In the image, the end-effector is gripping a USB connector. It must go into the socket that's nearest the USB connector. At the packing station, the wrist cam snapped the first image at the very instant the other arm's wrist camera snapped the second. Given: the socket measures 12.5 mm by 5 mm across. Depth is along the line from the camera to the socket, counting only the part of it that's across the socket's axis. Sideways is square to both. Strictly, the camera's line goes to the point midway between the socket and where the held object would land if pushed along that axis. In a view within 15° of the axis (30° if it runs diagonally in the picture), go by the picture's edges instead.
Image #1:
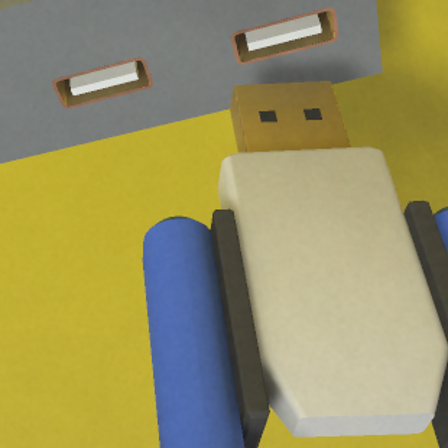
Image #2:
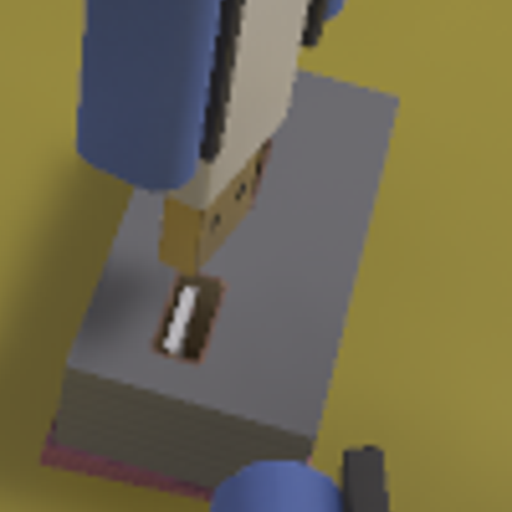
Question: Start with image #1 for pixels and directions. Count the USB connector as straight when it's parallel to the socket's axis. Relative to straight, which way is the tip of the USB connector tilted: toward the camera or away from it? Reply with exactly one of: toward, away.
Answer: toward
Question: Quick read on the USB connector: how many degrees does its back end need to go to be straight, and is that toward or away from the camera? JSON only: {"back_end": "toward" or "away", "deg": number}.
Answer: {"back_end": "toward", "deg": 3}
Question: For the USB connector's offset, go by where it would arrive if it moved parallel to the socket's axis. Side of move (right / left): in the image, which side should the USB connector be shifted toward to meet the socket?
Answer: Right
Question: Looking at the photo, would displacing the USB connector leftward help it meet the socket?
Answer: No
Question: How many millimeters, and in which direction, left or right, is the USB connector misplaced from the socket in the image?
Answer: 2.5 mm, left
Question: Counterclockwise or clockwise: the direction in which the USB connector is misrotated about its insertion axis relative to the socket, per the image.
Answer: clockwise
